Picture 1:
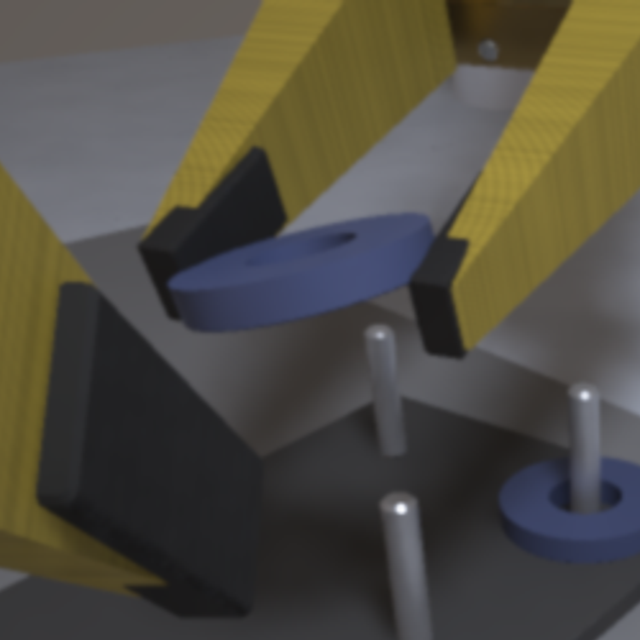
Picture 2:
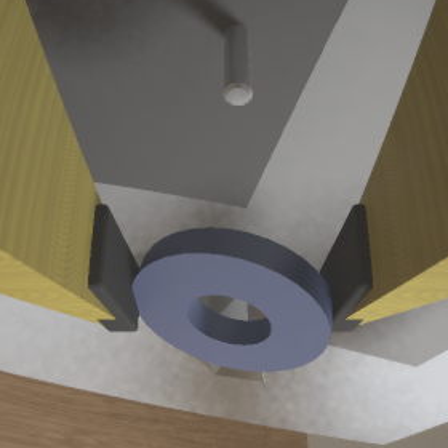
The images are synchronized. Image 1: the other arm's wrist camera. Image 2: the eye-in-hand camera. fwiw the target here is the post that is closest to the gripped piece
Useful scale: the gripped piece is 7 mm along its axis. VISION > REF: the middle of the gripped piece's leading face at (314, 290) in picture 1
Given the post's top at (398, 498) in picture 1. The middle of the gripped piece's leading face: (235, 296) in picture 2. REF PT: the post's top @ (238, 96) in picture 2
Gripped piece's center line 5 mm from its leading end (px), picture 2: (230, 314)
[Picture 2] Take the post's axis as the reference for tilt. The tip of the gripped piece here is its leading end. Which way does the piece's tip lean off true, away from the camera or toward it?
Away
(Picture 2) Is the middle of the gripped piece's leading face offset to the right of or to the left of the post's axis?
Left
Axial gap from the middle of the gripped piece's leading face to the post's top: 50.2 mm
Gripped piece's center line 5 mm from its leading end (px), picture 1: (304, 260)
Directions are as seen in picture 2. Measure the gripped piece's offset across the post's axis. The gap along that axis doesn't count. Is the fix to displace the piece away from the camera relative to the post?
No
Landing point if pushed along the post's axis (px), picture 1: (352, 542)
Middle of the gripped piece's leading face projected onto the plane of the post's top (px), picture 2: (234, 148)
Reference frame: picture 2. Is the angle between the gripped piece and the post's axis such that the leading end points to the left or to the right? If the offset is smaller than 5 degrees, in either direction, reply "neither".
Right
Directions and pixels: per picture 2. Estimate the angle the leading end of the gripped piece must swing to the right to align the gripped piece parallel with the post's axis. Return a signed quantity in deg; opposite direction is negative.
-14
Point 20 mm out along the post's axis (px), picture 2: (238, 144)
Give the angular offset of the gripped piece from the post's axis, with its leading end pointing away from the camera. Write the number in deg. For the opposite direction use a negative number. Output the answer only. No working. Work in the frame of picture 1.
-9
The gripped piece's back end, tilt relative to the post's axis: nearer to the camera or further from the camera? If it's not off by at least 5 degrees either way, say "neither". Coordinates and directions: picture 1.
Further
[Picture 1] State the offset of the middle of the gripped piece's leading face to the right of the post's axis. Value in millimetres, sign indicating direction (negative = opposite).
-9.9
